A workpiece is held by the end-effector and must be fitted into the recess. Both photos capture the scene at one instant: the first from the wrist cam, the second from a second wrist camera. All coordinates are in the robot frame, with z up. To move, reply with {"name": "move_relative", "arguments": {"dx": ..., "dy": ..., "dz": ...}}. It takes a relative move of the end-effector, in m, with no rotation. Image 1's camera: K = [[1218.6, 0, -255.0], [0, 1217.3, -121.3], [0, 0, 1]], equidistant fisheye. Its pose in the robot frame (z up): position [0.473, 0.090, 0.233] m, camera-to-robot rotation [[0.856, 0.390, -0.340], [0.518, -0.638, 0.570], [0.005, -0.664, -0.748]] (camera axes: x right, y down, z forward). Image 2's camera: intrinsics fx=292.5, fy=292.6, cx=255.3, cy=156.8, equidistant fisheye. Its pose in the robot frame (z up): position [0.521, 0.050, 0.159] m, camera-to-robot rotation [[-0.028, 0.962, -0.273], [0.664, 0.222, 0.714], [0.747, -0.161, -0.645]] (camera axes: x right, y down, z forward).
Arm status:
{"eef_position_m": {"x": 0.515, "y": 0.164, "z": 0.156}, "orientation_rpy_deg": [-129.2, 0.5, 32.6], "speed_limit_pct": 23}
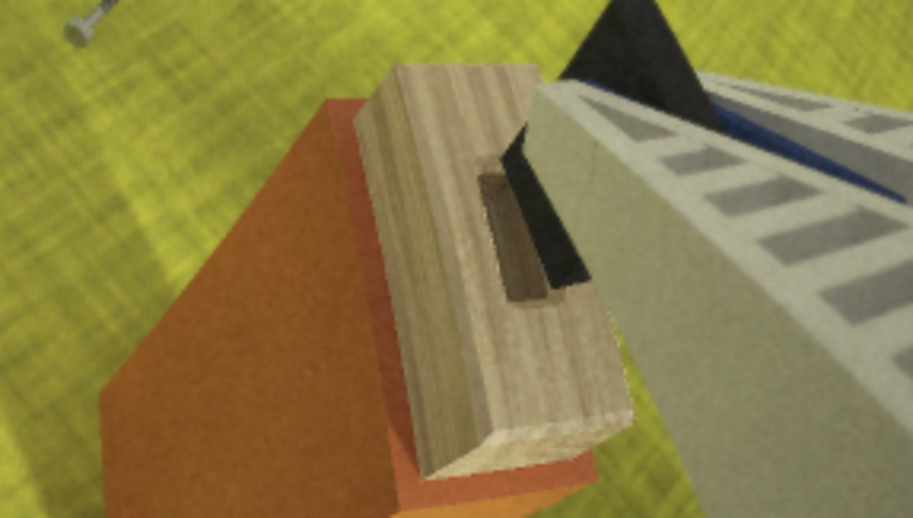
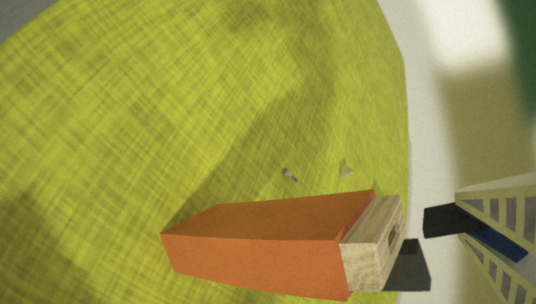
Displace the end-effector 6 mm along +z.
{"name": "move_relative", "arguments": {"dx": 0.000, "dy": 0.000, "dz": 0.006}}
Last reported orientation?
[-129.2, 0.5, 32.6]
